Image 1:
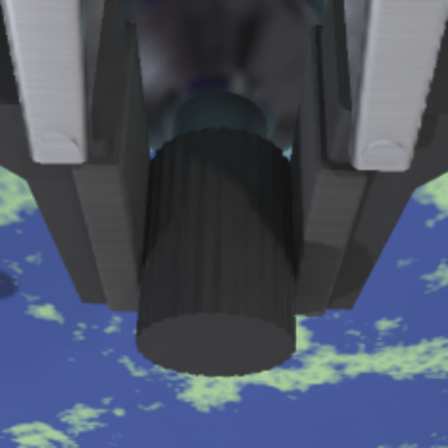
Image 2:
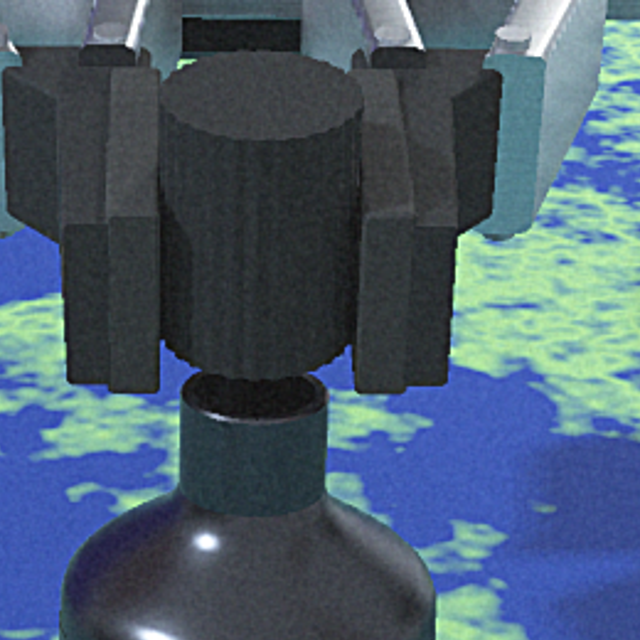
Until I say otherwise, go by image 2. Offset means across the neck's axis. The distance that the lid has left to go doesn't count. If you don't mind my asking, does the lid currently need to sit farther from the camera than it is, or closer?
closer

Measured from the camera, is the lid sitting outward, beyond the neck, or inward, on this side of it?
Outward

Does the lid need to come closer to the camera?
Yes.

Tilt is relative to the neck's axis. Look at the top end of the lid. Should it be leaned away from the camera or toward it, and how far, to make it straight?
Away from the camera, 8 degrees

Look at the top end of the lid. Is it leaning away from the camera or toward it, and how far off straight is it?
Toward the camera, 8 degrees
